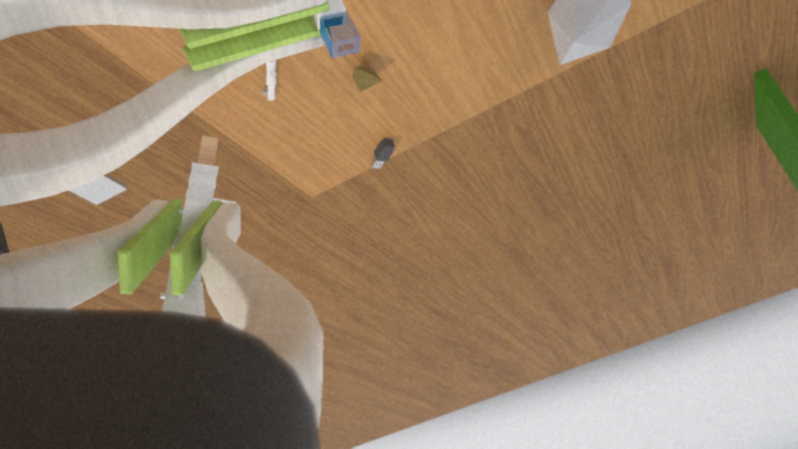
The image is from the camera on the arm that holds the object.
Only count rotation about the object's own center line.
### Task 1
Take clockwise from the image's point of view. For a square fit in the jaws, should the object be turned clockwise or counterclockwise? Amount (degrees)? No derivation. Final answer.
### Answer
counterclockwise, 12°

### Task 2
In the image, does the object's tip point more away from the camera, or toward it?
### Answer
away
